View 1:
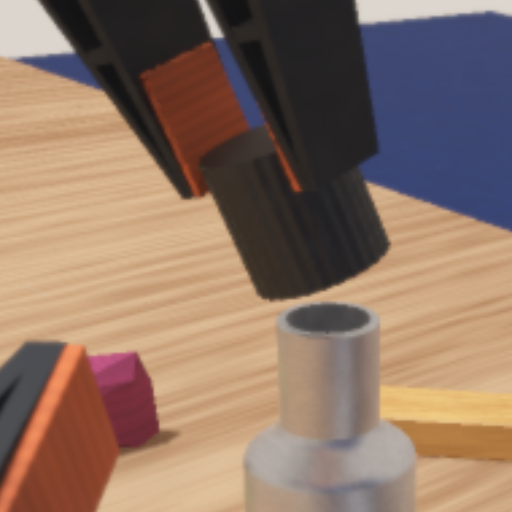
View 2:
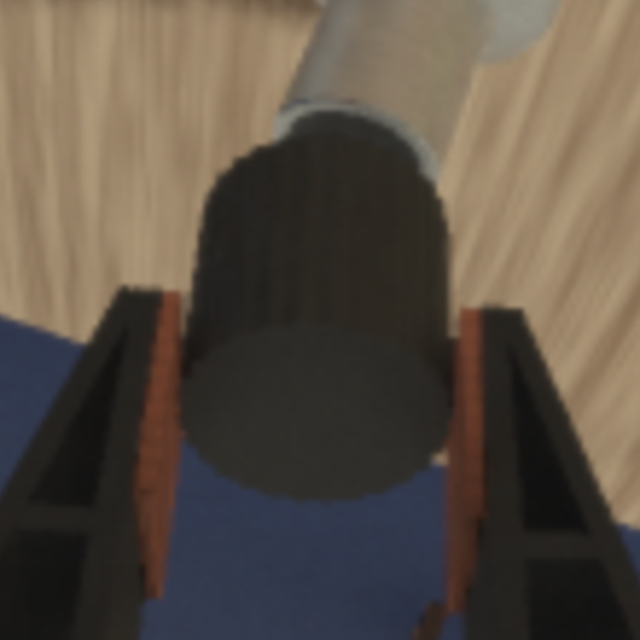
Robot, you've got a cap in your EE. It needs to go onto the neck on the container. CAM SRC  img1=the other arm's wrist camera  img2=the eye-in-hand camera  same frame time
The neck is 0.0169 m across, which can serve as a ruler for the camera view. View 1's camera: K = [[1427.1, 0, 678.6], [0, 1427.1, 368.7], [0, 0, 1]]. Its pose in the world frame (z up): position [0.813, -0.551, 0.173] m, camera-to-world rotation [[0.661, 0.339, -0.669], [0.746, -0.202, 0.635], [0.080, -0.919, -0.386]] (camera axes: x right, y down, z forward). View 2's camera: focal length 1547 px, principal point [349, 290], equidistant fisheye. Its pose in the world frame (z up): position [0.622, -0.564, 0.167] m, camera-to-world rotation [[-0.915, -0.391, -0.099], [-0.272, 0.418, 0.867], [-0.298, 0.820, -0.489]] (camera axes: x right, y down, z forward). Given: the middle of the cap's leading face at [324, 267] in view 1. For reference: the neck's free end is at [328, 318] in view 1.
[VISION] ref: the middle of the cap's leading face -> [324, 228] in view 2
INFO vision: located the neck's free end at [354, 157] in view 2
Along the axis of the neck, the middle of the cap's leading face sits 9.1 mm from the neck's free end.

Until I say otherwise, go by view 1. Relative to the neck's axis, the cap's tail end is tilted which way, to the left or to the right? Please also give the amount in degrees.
21.0 deg left
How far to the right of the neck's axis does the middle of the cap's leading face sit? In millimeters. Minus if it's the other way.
-0.6
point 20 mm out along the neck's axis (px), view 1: [326, 202]
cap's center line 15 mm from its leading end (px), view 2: [318, 347]
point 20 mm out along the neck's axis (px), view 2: [287, 331]
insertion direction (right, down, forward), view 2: [0.30, -0.82, 0.49]
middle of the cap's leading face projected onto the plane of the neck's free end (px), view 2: [354, 152]
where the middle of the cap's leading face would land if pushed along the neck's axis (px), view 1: [324, 319]
